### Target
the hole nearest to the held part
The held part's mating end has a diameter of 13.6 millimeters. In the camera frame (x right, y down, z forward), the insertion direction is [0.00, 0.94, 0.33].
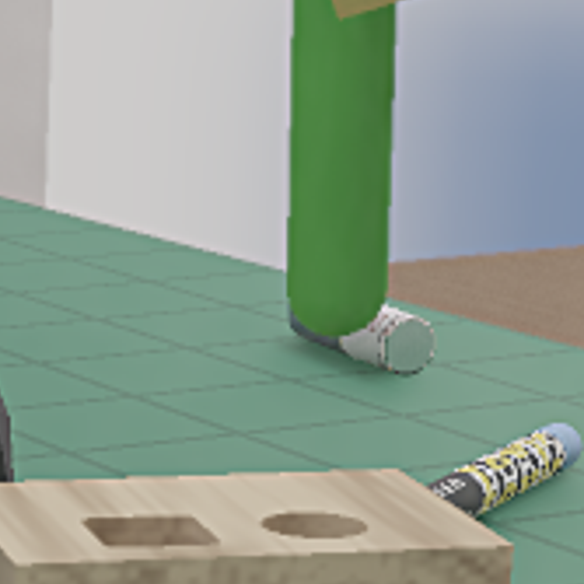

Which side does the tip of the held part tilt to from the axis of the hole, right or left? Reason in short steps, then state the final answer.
Tip at x=335, y=334
30 mm back along its center line: x=341, y=113
If it were straight, that would be at x=350, y=111
The difference has a component of 9.2 px left
At about 7.67 px/mm, that's 9.2 / 7.67 = 1.2 mm
Its top leans asin(1.2 / 30) = 2° that way, so its tip points right
So: right

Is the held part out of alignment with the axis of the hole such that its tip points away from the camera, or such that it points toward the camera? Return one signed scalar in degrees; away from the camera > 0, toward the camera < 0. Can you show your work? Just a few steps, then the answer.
If it were straight, the held part would be seen about 79° from end-on
It's seen about 76° from end-on
Its top leans 79 - 76 = 3° toward the camera, so its tip points away from the camera
So: 3

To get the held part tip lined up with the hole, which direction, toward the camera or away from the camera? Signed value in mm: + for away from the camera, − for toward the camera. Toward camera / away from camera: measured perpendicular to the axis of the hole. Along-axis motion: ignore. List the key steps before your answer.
Tip at x=335, y=334, hole at x=314, y=525
Gap along the axis ≈ 26.9 mm
Pushed straight in, it lands at x=322, y=525
Its miss has a component of 0.1 px toward the camera
Scale that way ≈ 1.76 px/mm
Offset = 0.1 / 1.76 = 0.1 mm
So: 0.1

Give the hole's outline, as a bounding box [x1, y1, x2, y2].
[260, 512, 368, 538]

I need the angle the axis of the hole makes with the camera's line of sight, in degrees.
76 deg

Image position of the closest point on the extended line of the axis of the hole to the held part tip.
x=326, y=334

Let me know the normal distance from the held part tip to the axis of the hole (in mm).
1.2 mm
